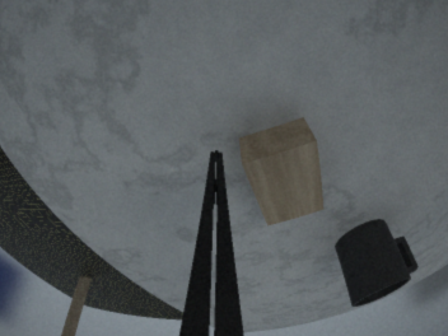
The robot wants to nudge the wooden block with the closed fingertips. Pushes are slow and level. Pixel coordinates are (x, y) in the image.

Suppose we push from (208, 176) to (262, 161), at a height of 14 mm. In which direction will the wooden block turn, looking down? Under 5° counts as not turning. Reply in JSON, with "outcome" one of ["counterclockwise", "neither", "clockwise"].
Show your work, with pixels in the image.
In the image, it goes mostly right.
The center of mass is at (285, 177).
The push's line passes above the center of mass.
Pushing right, above the center of mass, turns it clockwise.
Answer: {"outcome": "clockwise"}
